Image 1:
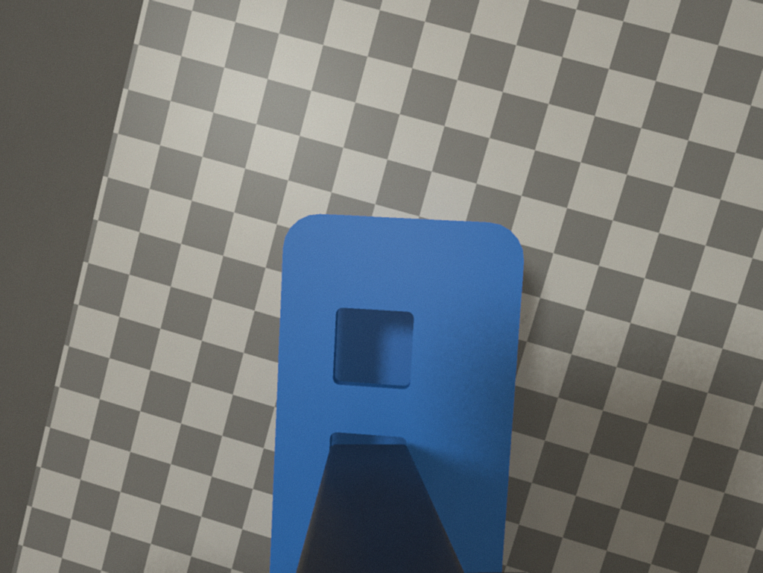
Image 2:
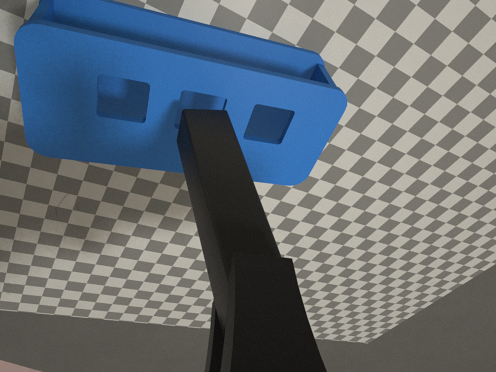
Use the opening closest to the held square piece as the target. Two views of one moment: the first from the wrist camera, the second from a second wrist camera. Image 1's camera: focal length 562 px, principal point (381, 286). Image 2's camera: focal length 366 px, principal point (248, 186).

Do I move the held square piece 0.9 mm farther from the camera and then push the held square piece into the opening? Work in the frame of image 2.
Not yet. That move goes the wrong way. Swing the held square piece's back end 8° left and 8° closer to the camera, pivoting on its tip. Twist it 3° clockwise, as seen from its back end. Move the held square piece 0.9 mm closer to the camera. Then slide it straight in.
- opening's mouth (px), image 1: (366, 472)
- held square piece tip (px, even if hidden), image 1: (368, 483)
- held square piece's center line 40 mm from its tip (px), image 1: (373, 558)
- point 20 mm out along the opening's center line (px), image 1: (355, 516)
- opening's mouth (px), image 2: (200, 113)
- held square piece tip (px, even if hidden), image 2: (200, 124)
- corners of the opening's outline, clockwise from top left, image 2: (181, 89), (228, 98), (216, 135), (173, 128)
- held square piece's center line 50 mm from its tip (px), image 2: (238, 248)
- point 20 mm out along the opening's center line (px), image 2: (204, 148)
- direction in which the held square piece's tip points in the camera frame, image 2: [-0.28, -0.78, 0.57]
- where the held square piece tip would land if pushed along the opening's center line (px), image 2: (199, 115)
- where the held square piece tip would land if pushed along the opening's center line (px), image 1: (371, 472)
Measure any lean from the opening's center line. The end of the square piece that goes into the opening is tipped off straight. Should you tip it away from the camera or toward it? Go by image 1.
toward
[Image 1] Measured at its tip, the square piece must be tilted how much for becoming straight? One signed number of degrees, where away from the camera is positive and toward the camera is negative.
-11°
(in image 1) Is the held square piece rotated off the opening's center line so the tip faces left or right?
left
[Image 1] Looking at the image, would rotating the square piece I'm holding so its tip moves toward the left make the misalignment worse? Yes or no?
Yes
